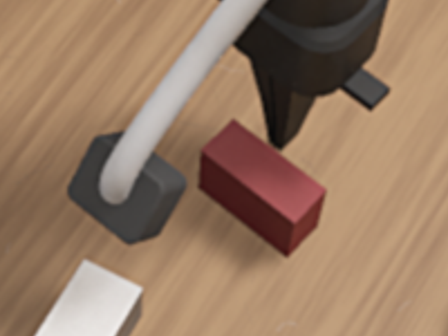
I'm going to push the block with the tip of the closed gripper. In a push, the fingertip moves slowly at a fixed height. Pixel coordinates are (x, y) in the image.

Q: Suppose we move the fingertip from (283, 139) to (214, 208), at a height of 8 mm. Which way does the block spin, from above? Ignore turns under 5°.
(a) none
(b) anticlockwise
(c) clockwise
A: b
